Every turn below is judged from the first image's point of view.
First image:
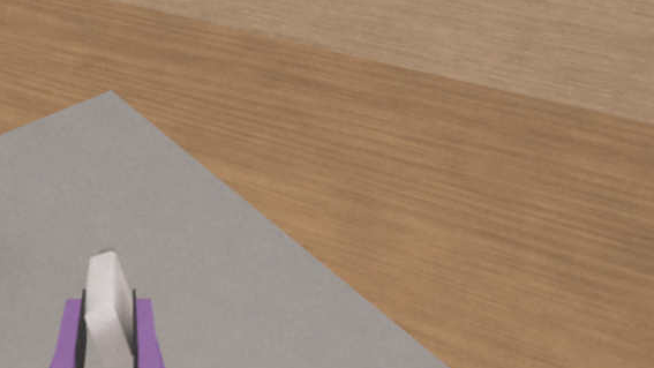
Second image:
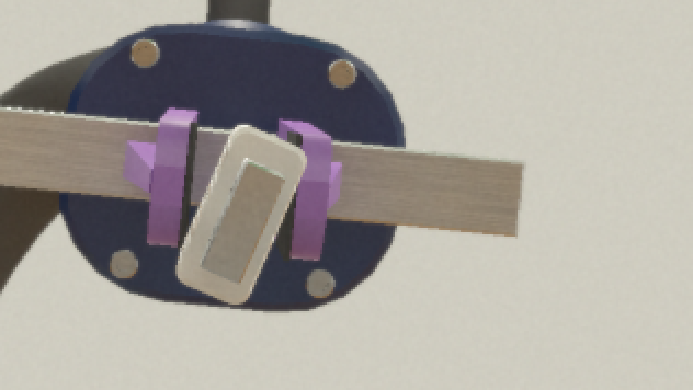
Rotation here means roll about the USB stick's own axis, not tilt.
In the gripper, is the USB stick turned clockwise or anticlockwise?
Anticlockwise
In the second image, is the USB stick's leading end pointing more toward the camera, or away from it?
Toward
